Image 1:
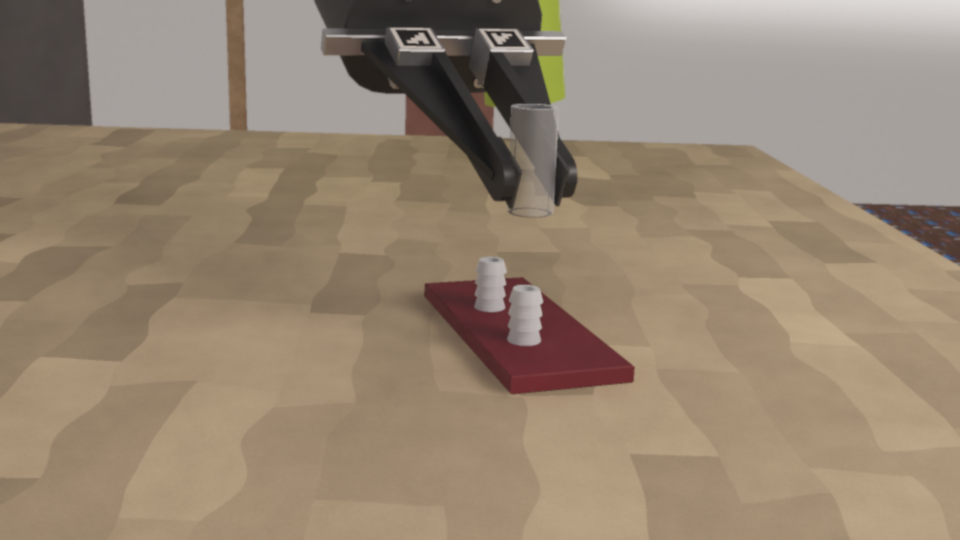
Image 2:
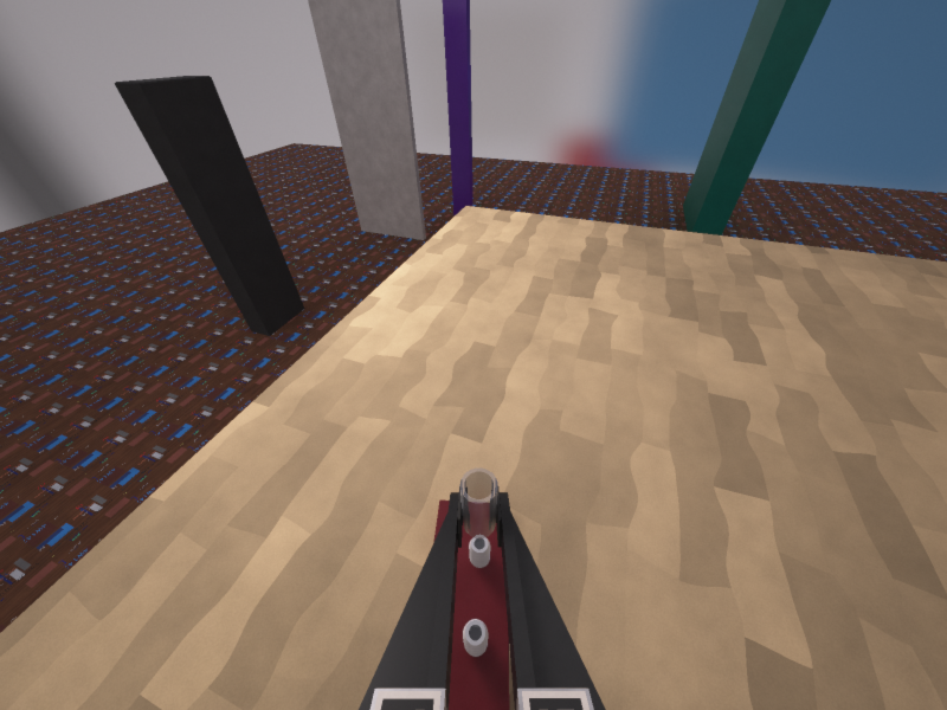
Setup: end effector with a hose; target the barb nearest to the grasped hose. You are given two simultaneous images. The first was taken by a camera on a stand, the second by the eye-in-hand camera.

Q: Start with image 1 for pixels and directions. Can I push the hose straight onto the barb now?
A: Yes. It's lined up and straight, so guide it straight on.
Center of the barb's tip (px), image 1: (526, 288)
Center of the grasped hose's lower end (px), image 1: (530, 212)
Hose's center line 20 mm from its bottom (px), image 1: (533, 149)
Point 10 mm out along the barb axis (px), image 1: (527, 258)
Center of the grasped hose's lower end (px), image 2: (479, 521)
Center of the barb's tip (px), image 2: (479, 543)
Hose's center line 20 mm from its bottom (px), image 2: (479, 501)
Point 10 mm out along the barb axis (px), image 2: (479, 535)
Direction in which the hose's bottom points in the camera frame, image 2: [0.02, 0.74, 0.67]
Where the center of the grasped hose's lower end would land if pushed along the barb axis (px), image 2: (479, 543)
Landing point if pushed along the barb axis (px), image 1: (526, 288)
